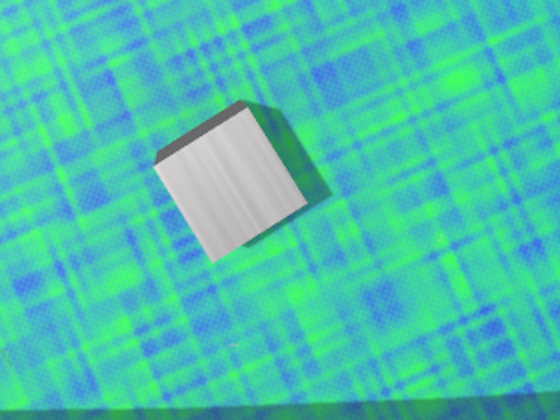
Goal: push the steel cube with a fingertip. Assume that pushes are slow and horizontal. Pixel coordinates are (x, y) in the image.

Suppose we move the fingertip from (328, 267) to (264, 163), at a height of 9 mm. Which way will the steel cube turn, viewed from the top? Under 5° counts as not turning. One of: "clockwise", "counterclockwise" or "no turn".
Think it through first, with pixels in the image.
In the image, it goes mostly up.
The center of mass is at (227, 175).
The push's line passes right of the center of mass.
Pushing up, right of the center of mass, turns it counterclockwise.
Answer: counterclockwise
